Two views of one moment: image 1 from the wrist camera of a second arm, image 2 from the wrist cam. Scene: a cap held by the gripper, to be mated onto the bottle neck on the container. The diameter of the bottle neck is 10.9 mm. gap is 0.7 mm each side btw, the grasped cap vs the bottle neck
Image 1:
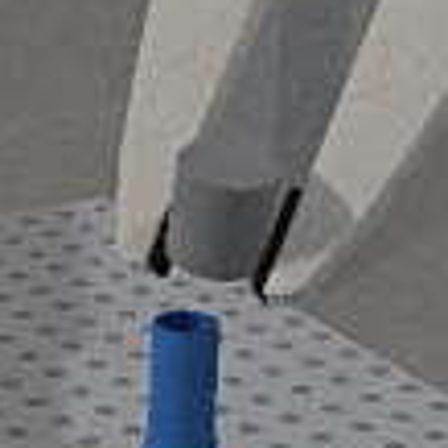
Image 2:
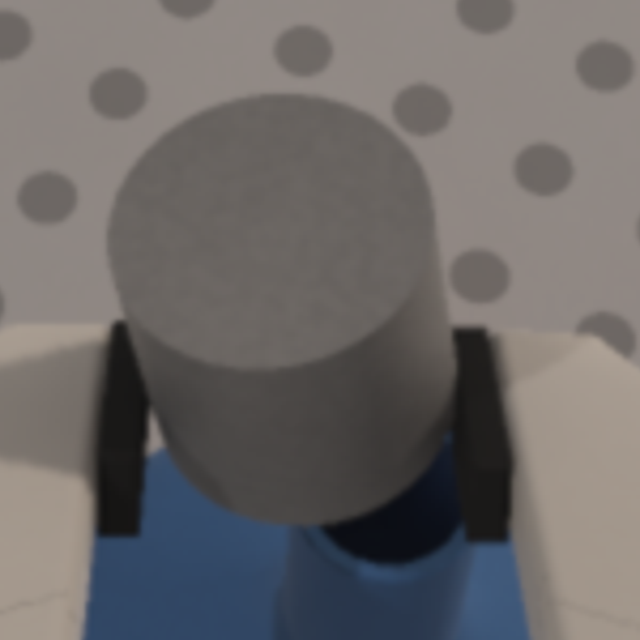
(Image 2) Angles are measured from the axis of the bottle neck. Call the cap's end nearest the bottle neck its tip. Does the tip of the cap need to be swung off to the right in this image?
No.
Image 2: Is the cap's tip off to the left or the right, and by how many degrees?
The right, 8.7°
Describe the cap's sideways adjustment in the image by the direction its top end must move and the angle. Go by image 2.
Right, 8.7°
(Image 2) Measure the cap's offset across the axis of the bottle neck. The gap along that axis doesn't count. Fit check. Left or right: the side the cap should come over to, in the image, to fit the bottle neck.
Right
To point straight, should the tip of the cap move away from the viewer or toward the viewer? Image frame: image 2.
away
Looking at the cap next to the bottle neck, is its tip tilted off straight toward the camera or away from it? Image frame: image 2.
Its tip is tilted off toward the camera.
